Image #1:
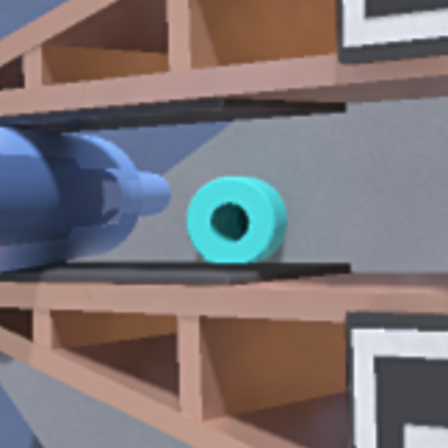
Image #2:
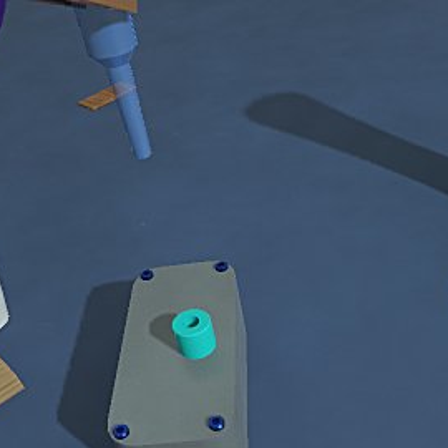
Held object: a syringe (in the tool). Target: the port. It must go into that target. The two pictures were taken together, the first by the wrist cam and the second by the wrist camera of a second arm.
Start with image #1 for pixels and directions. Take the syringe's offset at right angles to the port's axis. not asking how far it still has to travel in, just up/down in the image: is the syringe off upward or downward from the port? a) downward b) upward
b
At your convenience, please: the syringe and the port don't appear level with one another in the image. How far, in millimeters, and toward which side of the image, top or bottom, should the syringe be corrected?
Toward the bottom, 5 mm
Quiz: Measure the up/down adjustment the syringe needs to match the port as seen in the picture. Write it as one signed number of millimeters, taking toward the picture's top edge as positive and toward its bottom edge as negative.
-5 mm
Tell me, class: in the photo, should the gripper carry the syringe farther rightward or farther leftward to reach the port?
It should carry it farther leftward.
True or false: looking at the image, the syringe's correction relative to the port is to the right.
False
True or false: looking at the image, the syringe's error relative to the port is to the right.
True
